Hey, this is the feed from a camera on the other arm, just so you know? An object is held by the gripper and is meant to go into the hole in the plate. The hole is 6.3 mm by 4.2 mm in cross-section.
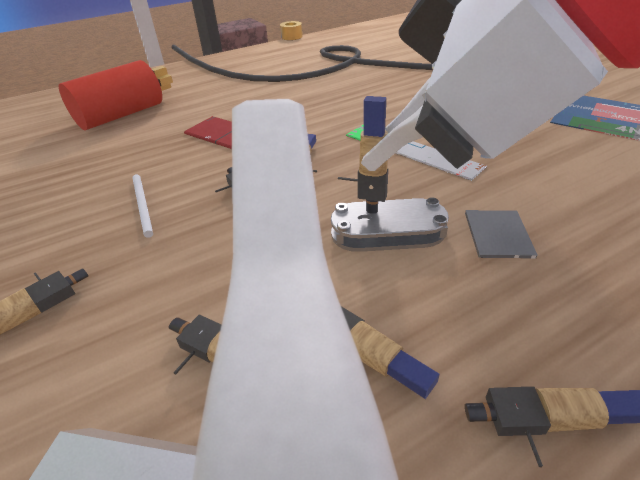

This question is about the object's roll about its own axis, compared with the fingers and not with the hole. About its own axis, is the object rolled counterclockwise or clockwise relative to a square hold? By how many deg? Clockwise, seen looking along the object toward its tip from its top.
Hard to tell from this view: probably between 18° clockwise and 13° counterclockwise. I'd look again from closer, or from another side.

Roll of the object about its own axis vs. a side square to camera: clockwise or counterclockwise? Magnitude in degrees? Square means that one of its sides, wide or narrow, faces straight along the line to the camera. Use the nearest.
Hard to tell from this view: somewhere between 18° clockwise and 13° counterclockwise. I'd look again from closer, or from another side.

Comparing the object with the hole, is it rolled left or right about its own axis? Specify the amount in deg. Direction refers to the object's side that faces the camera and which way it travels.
Hard to tell from this view: somewhere between 32° left and 0°. I'd look again from closer, or from another side.

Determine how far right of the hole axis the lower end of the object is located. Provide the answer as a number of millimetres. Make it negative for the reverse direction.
+3.4

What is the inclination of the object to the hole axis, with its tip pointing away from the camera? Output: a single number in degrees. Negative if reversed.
-3

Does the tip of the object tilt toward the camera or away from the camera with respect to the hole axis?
toward

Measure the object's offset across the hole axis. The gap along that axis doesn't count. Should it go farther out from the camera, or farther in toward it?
Farther in toward the camera, 4.3 mm.

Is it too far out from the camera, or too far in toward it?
Too far out from the camera, 4.3 mm.
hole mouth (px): [364, 217]
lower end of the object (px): [371, 211]
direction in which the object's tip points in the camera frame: [0.05, 0.79, 0.61]
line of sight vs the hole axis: 53°
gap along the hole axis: 0.2 mm
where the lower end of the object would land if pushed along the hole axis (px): [371, 211]
